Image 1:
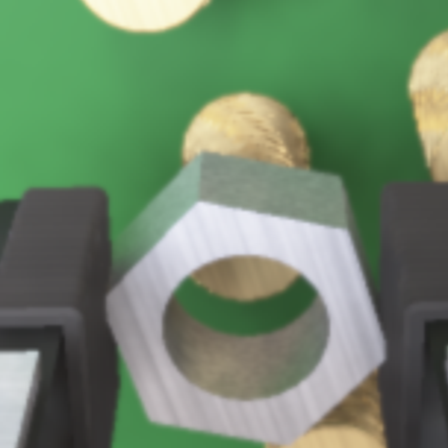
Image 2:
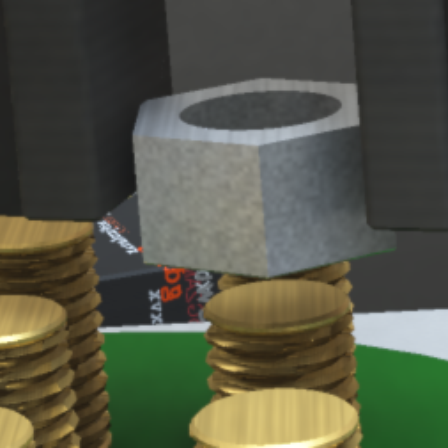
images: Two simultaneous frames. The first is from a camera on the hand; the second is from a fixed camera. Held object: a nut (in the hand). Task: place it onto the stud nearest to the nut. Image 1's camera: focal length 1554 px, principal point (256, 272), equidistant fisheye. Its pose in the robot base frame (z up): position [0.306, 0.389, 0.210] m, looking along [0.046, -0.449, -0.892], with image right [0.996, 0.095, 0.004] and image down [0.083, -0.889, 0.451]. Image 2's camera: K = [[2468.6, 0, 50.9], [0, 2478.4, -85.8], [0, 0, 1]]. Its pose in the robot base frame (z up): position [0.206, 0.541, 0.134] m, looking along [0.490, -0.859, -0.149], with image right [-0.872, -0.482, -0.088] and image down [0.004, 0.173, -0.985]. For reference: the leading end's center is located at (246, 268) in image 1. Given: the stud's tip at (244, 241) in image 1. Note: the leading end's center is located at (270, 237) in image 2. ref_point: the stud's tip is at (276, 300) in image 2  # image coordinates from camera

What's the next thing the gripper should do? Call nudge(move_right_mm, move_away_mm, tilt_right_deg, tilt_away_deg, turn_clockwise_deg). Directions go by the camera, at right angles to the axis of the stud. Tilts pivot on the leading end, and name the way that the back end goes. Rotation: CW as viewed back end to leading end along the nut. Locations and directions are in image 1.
nudge(-0.2, 0.0, 0, 0, 0)
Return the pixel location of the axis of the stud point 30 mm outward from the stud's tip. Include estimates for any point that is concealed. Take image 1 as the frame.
(244, 377)
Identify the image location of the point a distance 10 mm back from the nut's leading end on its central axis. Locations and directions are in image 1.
(245, 312)
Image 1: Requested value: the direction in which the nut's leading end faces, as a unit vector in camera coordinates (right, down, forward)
[0.00, -0.45, 0.89]
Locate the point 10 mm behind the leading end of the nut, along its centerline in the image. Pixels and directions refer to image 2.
(262, 143)
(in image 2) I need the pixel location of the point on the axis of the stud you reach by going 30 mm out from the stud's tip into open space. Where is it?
(254, 19)
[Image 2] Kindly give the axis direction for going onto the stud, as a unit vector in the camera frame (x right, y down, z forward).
[0.09, 0.98, 0.15]
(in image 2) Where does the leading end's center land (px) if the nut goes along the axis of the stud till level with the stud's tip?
(275, 300)
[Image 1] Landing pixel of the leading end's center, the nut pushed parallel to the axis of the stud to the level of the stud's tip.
(246, 241)
